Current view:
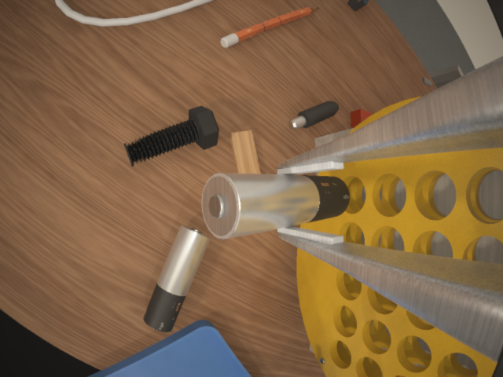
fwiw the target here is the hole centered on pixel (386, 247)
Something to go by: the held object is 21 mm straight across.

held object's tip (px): [331, 196]

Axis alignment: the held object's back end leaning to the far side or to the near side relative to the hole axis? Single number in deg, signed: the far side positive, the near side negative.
-17

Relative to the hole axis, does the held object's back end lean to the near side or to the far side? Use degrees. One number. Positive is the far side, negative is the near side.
-17
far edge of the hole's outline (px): [371, 247]
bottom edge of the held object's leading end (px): [334, 216]
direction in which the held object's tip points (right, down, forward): [0.72, -0.03, 0.69]
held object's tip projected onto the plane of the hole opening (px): [359, 196]
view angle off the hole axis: 37 degrees
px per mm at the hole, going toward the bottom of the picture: 1.9

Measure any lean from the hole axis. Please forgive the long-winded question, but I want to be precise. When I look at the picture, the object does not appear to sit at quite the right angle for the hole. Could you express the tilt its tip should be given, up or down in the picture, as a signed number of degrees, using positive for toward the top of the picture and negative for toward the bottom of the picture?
-5°

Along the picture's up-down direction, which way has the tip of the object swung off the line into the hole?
Upward

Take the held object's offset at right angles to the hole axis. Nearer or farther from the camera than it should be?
farther

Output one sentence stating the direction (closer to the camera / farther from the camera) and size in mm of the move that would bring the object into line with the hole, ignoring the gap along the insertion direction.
Move it 15.7 mm closer to the camera.
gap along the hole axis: 21.6 mm
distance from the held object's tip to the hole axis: 33.2 mm
